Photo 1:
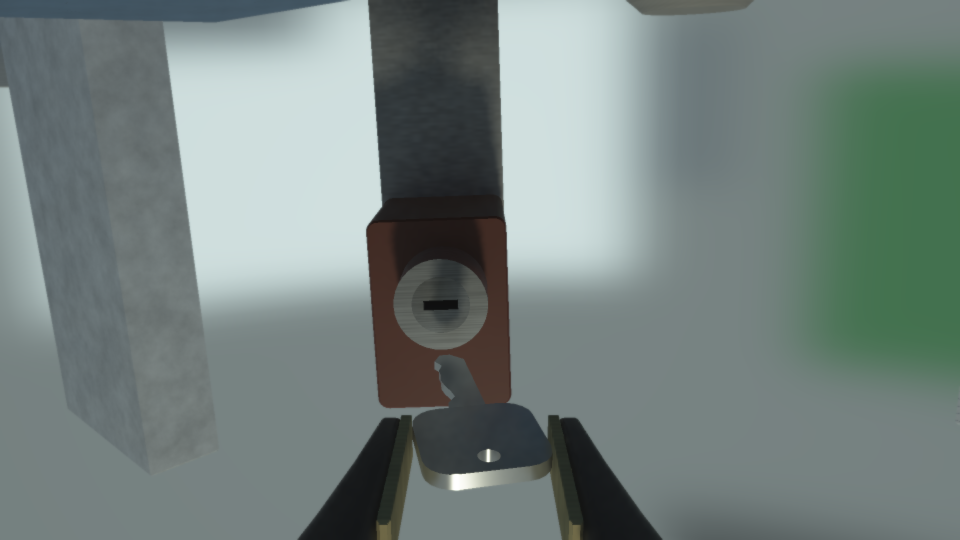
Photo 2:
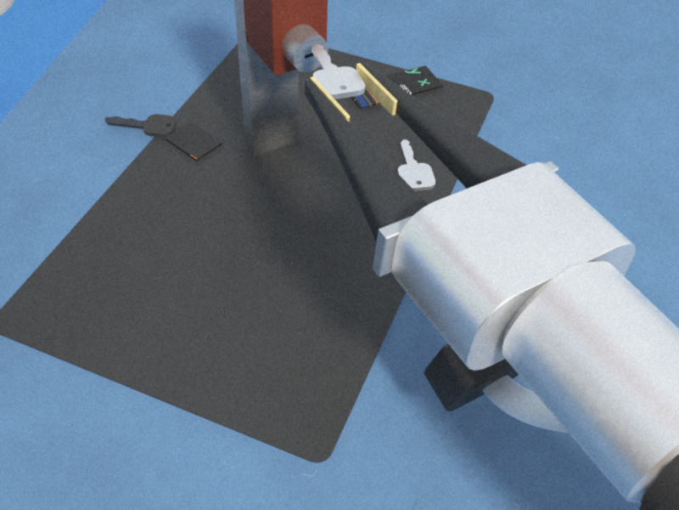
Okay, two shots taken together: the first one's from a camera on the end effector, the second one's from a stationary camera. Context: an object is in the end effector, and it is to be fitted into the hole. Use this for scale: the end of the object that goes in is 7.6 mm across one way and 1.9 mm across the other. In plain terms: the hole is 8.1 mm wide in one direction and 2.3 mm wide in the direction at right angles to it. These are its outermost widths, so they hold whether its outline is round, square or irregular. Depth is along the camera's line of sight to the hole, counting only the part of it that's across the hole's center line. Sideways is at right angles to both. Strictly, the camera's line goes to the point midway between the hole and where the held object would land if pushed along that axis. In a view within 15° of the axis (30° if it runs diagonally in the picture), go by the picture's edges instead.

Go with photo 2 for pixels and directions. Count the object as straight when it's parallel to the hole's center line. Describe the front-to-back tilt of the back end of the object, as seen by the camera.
Leaning toward the camera
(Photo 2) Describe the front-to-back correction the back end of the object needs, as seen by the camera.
Leaning away from the camera
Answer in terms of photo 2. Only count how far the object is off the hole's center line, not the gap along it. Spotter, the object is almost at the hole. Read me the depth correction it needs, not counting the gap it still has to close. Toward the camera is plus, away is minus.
-8.9 mm
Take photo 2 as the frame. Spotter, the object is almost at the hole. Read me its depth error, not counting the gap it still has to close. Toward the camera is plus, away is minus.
+8.9 mm
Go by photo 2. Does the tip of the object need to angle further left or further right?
Further left
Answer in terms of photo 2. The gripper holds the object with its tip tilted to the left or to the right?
The tip is tilted to the right.
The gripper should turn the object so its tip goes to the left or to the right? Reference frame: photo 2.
So the tip goes to the left.
